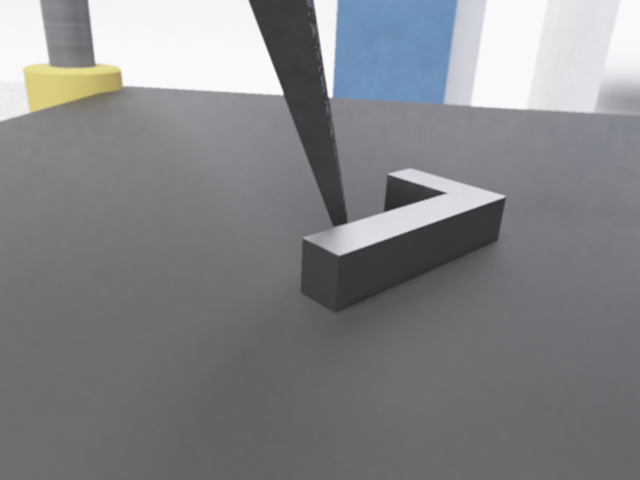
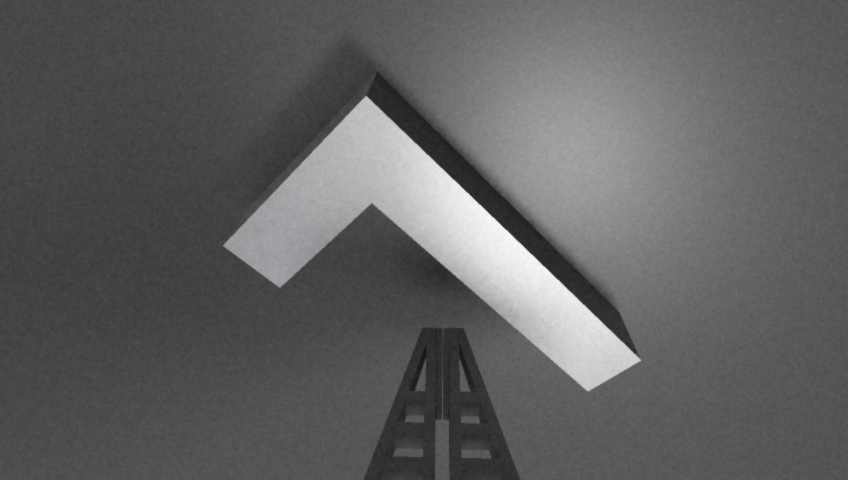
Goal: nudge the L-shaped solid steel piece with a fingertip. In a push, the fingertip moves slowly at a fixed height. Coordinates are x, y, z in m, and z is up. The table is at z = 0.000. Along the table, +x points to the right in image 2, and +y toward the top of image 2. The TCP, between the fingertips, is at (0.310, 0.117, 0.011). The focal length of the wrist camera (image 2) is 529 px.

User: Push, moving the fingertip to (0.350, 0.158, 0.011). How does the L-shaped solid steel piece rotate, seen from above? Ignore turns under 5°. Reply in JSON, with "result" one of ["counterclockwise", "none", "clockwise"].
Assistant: {"result": "counterclockwise"}

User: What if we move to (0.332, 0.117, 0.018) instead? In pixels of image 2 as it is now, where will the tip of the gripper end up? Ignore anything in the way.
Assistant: (533, 355)
